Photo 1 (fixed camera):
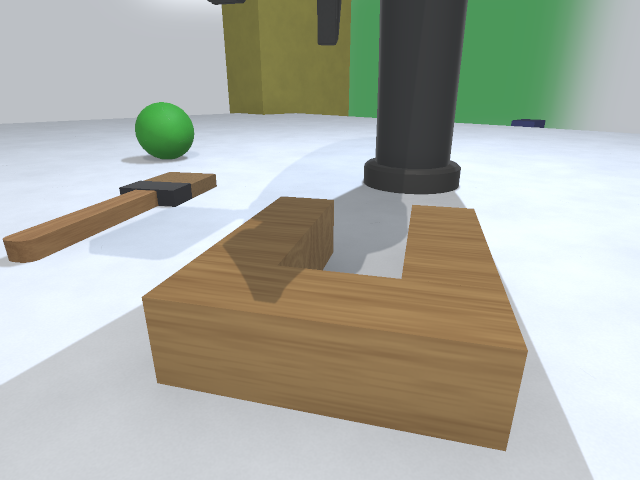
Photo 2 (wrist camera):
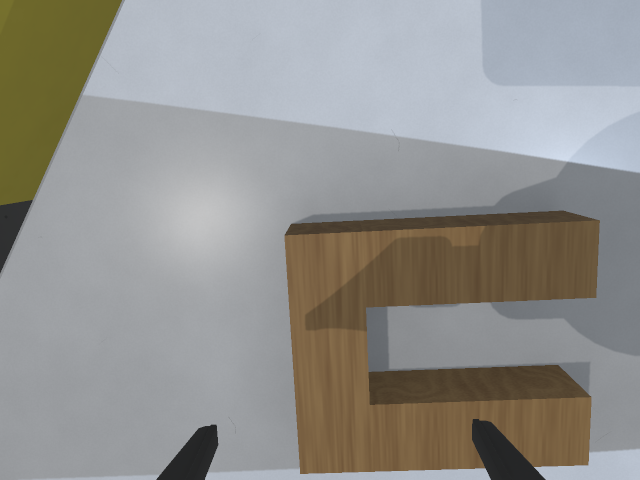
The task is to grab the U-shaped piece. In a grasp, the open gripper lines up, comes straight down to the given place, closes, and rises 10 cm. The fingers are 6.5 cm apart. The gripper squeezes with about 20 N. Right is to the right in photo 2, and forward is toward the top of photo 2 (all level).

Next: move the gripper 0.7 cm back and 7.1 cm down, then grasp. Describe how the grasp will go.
It's held firmly, and lifts cleanly.

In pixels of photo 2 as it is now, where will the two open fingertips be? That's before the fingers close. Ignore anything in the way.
(259, 351) and (422, 347)

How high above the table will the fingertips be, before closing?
2.7 cm

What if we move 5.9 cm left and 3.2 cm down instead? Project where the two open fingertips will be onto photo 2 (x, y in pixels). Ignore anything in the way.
(59, 376) and (258, 371)

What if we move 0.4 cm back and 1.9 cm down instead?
(232, 412) and (452, 407)
